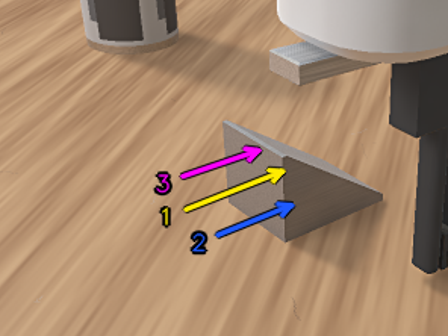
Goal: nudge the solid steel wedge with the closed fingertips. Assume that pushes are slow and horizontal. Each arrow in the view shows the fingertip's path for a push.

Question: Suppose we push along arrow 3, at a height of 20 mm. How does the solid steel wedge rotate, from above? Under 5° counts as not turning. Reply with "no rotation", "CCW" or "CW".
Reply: CW
